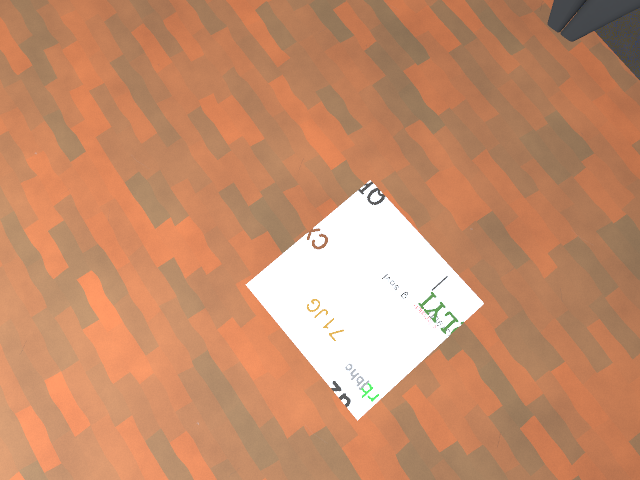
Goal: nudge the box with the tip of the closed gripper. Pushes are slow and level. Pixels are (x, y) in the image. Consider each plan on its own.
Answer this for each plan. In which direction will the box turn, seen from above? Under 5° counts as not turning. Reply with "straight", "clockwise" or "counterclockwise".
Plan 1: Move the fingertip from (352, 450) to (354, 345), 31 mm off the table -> straight
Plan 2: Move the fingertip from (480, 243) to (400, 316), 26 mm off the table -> clockwise
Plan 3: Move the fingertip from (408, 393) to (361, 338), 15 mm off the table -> clockwise
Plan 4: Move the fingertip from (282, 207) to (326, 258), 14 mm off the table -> straight
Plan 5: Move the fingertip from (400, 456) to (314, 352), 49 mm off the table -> clockwise
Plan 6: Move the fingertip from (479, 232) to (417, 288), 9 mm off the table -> clockwise
